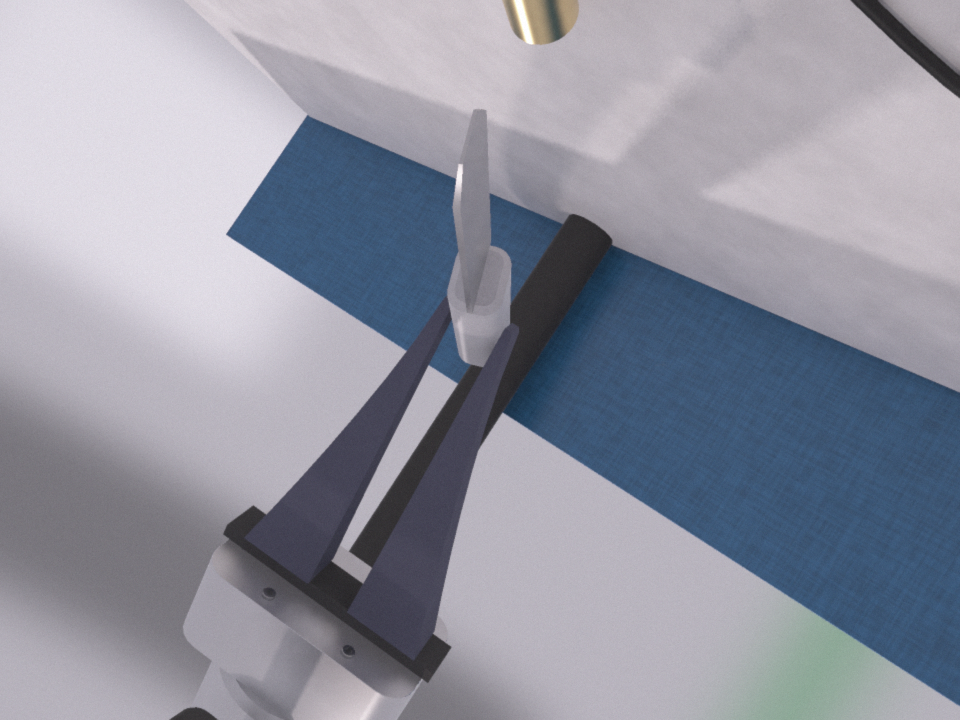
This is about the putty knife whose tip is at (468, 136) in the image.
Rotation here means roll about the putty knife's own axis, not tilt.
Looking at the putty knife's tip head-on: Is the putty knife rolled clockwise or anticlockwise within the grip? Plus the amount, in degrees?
anticlockwise, 20°
